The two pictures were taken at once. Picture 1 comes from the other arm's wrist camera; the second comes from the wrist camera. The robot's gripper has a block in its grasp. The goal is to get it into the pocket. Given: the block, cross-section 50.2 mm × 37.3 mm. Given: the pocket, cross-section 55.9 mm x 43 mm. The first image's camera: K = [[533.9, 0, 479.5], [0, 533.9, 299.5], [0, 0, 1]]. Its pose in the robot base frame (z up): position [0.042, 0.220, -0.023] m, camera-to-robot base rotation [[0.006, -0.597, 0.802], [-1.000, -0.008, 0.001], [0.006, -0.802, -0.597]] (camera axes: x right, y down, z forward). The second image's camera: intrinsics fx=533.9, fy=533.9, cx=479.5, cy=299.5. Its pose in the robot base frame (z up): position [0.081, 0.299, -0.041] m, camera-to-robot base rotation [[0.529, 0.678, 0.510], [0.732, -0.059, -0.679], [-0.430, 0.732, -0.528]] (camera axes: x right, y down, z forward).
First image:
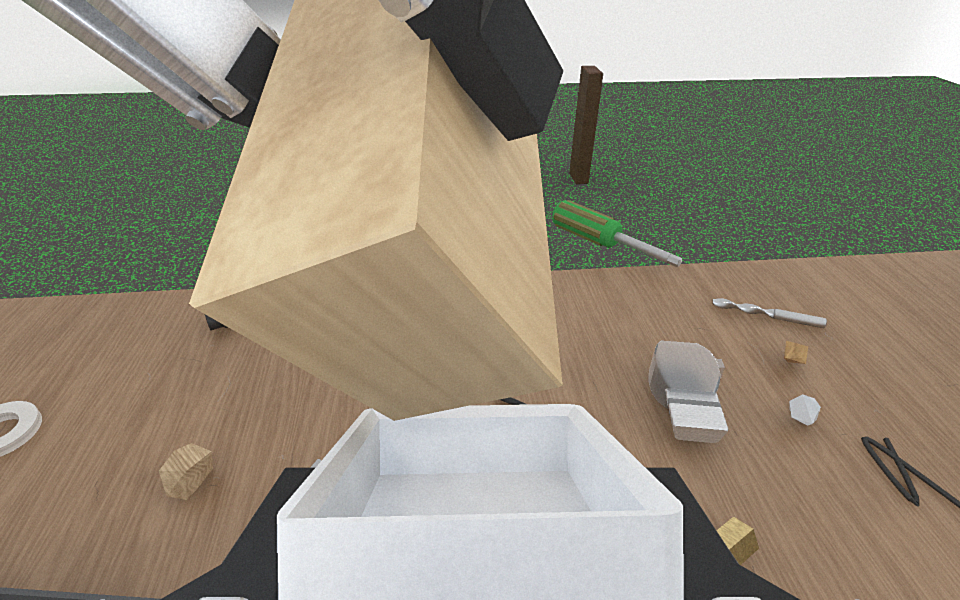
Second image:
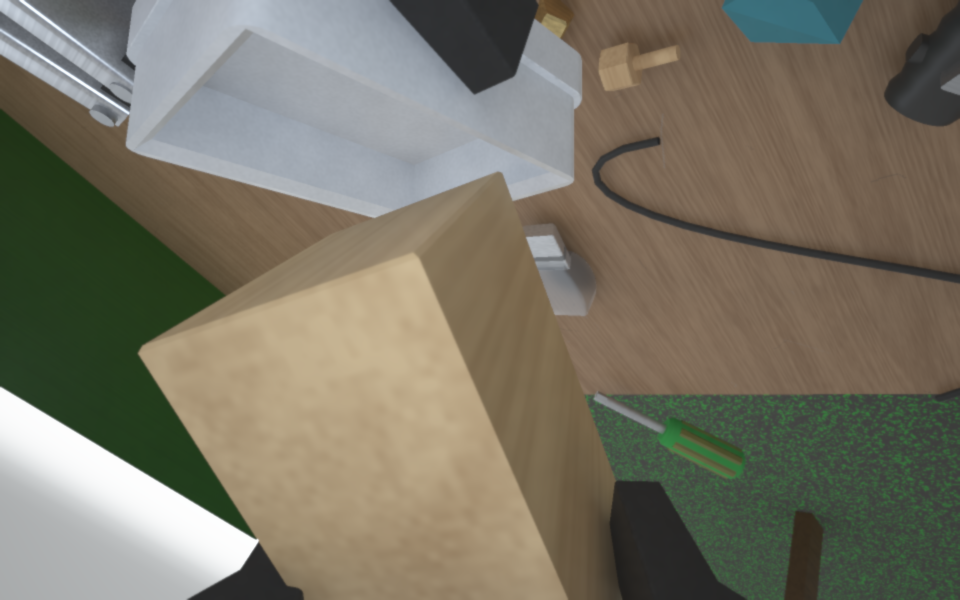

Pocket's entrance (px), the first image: (476,443)
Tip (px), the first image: (401,353)
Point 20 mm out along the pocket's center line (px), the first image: (475,330)
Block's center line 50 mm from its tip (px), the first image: (418,144)
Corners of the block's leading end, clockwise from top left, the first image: (194,308), (414,229), (558,387), (393,420)
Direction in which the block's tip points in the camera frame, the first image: [0.01, 0.83, -0.55]
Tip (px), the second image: (357,240)
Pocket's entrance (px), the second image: (362,166)
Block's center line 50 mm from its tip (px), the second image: (480,502)
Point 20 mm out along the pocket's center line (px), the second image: (355,276)
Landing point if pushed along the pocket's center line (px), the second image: (364,131)
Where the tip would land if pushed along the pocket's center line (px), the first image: (402,458)

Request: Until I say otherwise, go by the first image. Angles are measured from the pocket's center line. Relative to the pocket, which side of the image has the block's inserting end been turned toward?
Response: Left

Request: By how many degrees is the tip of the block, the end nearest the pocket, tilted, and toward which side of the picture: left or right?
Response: 2° to the left

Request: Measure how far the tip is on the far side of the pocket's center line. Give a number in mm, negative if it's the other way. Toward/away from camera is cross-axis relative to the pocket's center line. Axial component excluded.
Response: -7

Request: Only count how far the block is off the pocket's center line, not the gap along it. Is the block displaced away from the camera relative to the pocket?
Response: No

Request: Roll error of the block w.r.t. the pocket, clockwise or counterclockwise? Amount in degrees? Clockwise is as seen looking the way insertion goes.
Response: Clockwise, 28°

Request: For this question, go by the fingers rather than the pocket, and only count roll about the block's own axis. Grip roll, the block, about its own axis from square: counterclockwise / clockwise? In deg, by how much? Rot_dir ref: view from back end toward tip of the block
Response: Counterclockwise, 11°

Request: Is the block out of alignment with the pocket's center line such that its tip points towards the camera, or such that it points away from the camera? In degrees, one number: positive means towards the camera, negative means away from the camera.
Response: 34

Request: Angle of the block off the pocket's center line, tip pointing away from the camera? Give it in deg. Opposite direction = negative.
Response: -34
